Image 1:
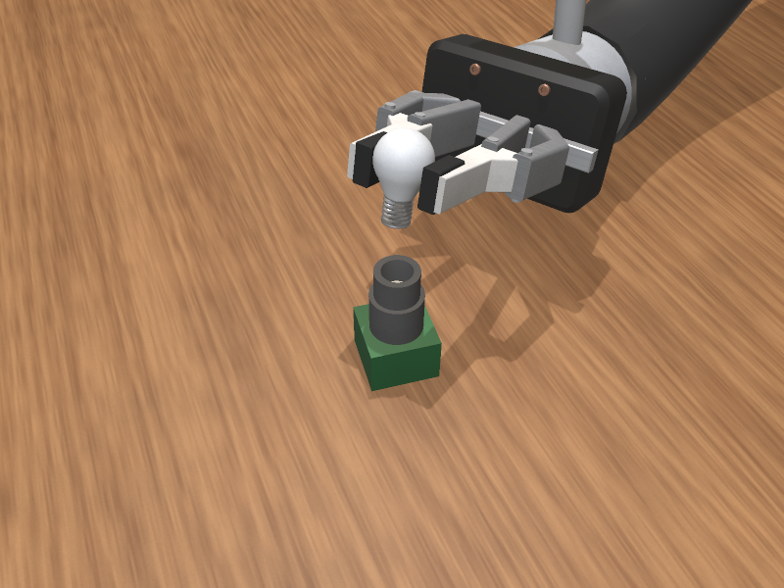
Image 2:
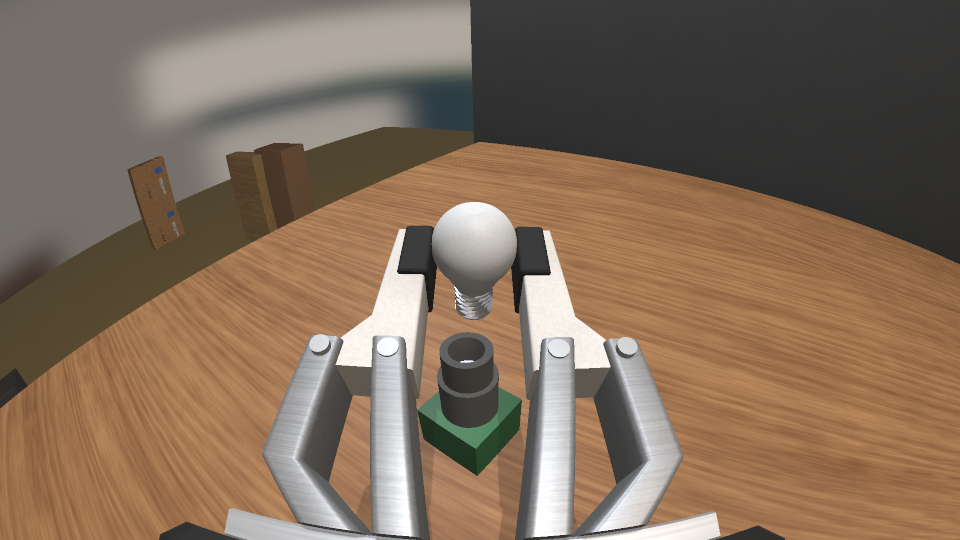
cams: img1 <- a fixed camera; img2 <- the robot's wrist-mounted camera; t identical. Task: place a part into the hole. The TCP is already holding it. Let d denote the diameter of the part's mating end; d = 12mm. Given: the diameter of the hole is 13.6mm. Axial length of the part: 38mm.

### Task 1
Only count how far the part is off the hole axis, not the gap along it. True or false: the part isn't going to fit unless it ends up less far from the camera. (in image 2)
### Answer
False

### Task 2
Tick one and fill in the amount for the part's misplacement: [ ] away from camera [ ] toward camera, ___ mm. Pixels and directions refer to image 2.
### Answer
Toward camera, 3 mm

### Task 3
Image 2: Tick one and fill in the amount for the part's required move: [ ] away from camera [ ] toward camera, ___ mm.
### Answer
Away from camera, 3 mm

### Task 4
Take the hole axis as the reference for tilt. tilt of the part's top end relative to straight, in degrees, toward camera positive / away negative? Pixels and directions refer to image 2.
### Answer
+14°

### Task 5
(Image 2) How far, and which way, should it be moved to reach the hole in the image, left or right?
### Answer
3 mm left

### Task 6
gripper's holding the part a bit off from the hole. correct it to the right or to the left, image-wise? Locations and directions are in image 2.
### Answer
to the left

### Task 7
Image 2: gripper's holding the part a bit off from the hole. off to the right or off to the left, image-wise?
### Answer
to the right
